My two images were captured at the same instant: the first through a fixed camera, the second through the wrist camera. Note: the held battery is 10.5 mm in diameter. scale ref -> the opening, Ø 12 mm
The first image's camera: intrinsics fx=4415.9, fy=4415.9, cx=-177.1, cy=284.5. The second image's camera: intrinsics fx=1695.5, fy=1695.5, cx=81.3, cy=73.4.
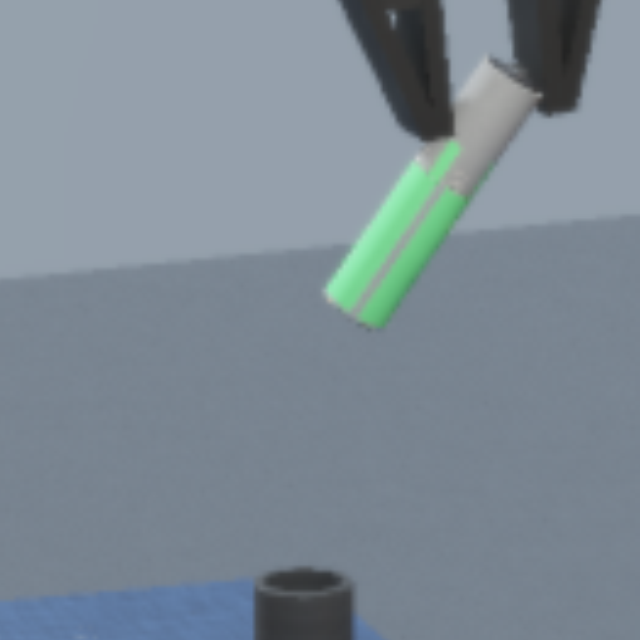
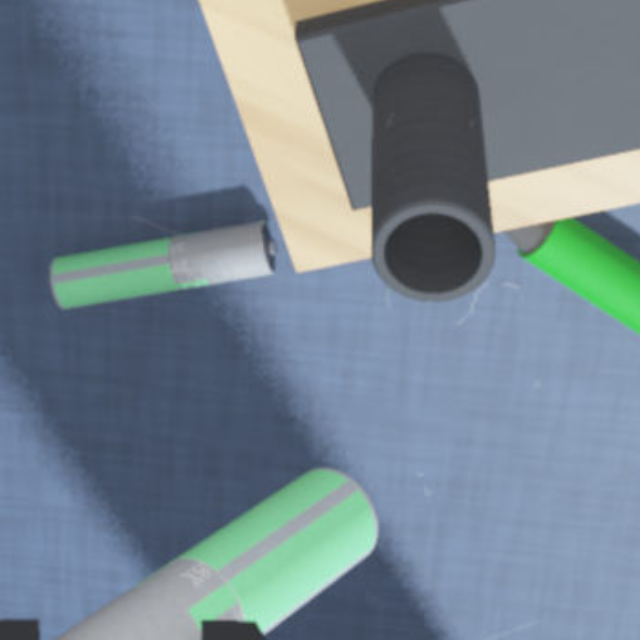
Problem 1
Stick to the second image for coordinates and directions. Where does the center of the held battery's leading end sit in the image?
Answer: (336, 514)
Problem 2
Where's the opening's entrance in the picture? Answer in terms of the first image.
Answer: (303, 580)
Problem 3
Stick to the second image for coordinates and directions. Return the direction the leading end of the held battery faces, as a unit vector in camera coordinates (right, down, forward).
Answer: [0.64, -0.18, 0.75]
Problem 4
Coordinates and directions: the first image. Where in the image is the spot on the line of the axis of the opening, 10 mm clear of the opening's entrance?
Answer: (303, 517)
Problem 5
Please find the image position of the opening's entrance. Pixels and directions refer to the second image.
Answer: (432, 254)
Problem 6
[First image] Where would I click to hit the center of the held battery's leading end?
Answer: (352, 312)
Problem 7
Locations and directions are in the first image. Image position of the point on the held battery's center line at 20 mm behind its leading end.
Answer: (425, 205)
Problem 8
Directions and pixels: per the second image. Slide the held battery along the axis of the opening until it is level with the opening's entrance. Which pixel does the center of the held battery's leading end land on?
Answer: (343, 296)
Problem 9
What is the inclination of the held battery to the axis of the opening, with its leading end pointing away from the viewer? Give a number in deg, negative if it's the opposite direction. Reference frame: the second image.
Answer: 17
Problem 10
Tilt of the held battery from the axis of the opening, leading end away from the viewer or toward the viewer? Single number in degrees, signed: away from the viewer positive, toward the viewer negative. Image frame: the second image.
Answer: 17
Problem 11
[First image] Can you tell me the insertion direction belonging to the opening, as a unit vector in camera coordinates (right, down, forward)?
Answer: [0.03, 0.98, 0.21]
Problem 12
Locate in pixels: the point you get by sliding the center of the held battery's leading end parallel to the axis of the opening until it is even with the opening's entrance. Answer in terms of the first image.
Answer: (353, 561)
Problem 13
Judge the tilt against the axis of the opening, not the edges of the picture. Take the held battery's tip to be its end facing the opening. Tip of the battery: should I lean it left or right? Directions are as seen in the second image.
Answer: Left.
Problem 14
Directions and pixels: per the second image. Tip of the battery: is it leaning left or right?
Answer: Right.
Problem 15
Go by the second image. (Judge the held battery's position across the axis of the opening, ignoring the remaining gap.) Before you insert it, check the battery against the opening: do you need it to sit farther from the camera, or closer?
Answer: Closer
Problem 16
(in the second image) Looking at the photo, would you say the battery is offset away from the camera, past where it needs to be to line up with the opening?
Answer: Yes
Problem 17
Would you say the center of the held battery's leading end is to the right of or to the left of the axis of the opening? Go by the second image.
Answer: Left
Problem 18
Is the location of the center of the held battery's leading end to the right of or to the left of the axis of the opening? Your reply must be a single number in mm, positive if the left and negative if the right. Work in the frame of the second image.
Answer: 11.1
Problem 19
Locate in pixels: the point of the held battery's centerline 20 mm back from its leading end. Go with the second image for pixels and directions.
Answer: (229, 590)
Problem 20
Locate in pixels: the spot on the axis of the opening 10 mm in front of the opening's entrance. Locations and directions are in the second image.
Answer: (435, 301)
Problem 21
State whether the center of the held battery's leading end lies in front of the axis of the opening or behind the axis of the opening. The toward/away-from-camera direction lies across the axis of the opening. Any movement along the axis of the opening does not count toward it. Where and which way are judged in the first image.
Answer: Behind
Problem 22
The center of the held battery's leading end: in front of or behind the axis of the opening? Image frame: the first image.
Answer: Behind
